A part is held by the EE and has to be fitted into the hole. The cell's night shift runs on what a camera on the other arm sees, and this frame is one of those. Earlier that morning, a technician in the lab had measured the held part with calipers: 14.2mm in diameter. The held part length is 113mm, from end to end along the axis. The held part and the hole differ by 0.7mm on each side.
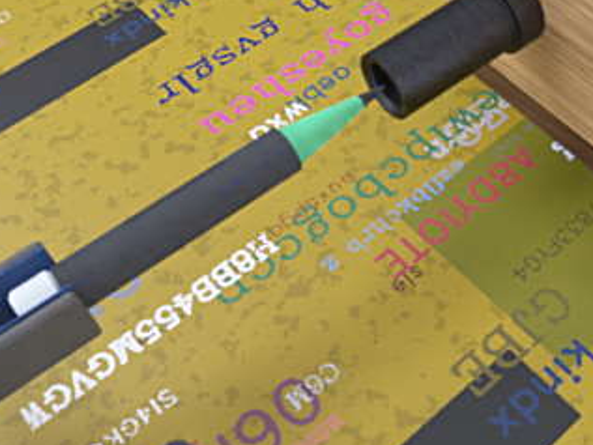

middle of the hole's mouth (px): (382, 87)
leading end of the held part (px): (383, 87)
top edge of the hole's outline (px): (368, 65)
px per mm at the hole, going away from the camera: 1.2
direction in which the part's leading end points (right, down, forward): [0.77, -0.53, 0.36]
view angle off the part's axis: 70°
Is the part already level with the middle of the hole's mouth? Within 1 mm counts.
yes
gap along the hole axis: 0.02 cm
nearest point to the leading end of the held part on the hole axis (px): (382, 87)
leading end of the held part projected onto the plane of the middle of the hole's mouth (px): (383, 87)
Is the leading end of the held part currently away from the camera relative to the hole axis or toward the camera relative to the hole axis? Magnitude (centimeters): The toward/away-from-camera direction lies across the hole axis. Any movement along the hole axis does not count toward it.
toward, 0.06 cm
